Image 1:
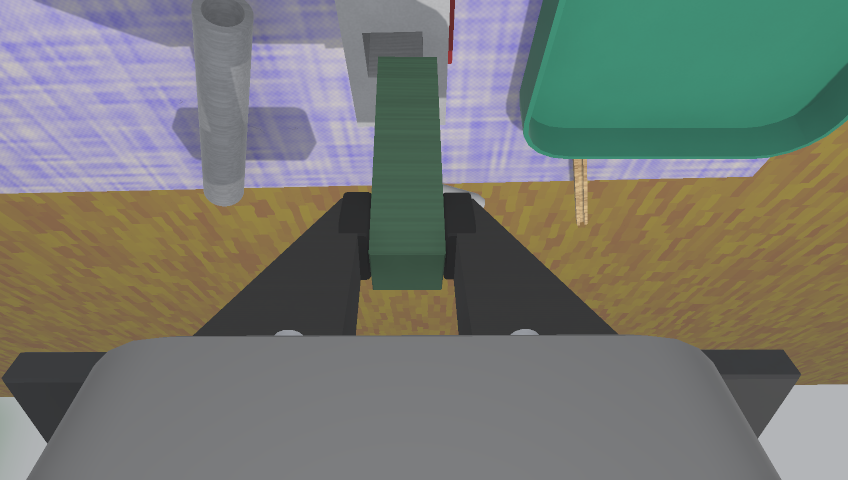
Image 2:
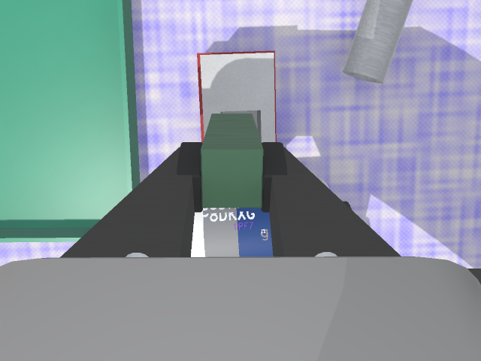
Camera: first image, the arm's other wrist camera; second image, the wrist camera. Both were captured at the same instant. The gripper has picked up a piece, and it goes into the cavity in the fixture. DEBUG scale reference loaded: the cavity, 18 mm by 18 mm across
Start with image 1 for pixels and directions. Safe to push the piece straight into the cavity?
Not yet. Tilt the piece's rear end 5.6° away from the camera, pivoting on its leading end. Twist it 2.2° counterclockwise, as seen from its rear end. Shift the piece 4.2 mm left. Then guide it straight in.
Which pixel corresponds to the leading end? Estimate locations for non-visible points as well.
(407, 79)
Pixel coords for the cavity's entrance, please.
(394, 55)
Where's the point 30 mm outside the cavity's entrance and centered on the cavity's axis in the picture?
(392, 132)
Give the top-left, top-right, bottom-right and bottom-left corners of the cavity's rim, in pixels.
(361, 32), (422, 31), (423, 76), (368, 77)
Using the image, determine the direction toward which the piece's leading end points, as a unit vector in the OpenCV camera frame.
[-0.01, -0.84, 0.55]
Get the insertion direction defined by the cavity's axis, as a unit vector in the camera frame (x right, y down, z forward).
[-0.01, -0.89, 0.46]
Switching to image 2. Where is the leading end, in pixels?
(231, 133)
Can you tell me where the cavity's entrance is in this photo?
(241, 131)
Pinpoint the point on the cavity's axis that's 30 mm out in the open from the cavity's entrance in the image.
(242, 137)
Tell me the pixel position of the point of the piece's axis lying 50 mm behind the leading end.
(232, 163)
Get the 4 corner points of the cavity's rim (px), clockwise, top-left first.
(220, 111), (260, 110), (261, 150), (222, 151)
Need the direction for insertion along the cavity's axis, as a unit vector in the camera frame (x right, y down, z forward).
[-0.02, -0.20, 0.98]
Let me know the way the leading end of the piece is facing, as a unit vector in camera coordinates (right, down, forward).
[-0.02, -0.29, 0.96]
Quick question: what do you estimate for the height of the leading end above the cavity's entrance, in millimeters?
10.0 mm
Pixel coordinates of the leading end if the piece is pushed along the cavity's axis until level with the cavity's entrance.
(231, 131)
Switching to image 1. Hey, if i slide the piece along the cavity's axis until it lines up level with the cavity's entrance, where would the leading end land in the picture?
(407, 55)
